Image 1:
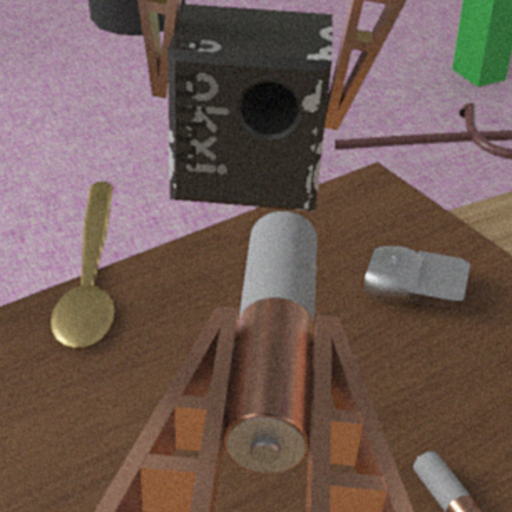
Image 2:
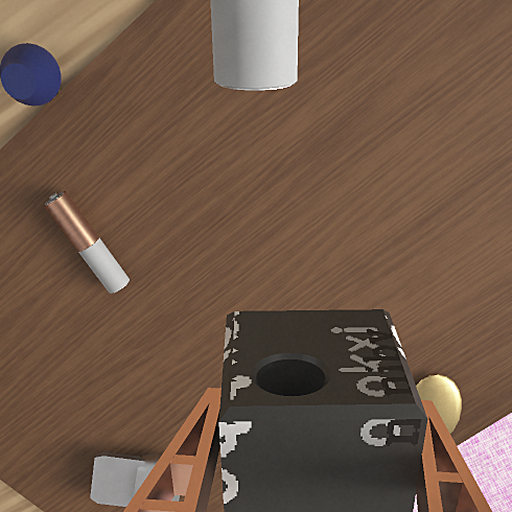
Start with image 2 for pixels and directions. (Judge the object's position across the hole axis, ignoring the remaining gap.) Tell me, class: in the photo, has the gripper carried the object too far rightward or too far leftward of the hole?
It has carried it too far leftward.
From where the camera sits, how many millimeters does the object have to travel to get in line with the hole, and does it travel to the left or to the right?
5.1 mm, to the right
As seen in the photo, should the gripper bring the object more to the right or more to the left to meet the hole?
It should bring it more to the right.
